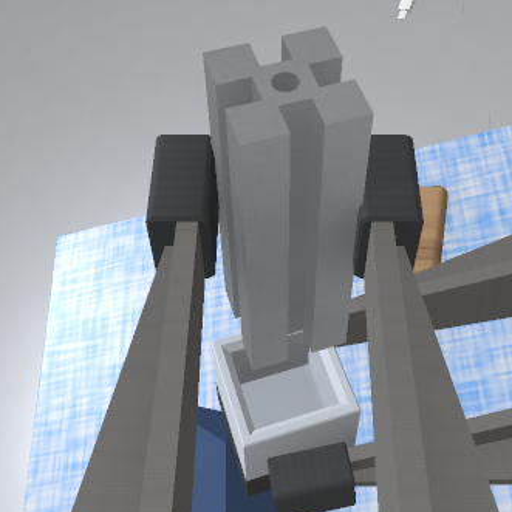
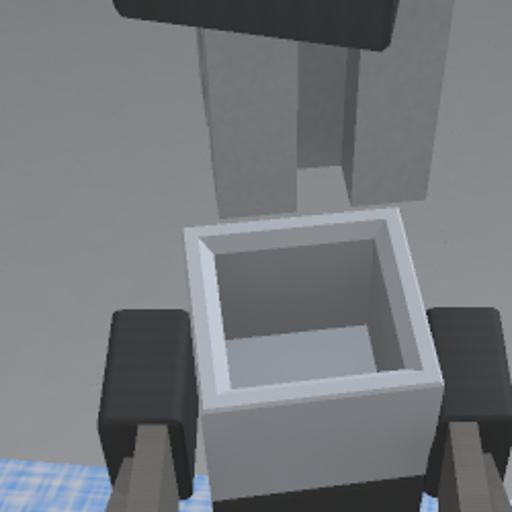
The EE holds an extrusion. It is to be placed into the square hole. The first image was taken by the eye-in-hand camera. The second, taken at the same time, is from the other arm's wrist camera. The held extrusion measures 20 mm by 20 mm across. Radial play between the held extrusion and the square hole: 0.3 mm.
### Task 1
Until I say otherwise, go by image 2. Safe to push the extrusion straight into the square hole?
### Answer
Yes. It's lined up and straight, so push it straight in.
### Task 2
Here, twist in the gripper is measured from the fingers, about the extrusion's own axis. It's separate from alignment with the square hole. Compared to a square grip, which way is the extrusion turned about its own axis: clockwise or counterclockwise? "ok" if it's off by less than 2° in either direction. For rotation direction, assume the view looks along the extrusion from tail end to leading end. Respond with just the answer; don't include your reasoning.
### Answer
Counterclockwise
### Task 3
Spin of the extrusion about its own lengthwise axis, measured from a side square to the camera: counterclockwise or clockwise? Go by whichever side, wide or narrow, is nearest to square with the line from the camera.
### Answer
Counterclockwise
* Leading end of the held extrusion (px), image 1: (284, 315)
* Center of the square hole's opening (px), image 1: (283, 374)
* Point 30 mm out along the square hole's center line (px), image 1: (284, 308)
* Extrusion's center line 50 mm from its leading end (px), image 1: (285, 159)
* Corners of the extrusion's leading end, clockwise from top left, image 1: (225, 290), (313, 266), (345, 342), (252, 370)
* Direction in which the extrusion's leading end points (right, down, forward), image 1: [-0.01, 0.62, 0.78]
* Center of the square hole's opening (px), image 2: (306, 301)
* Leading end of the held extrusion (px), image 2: (308, 136)
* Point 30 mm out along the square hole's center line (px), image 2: (309, 112)
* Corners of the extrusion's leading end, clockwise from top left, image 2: (200, 77), (387, 63), (425, 199), (219, 219)
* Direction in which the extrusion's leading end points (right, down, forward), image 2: [-0.04, 0.57, 0.82]
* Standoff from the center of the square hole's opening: 26.8 mm
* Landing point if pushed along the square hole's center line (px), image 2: (306, 301)
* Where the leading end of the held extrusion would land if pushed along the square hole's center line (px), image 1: (283, 374)
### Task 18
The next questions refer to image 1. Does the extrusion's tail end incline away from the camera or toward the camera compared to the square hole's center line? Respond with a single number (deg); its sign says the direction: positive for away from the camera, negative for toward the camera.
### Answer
0
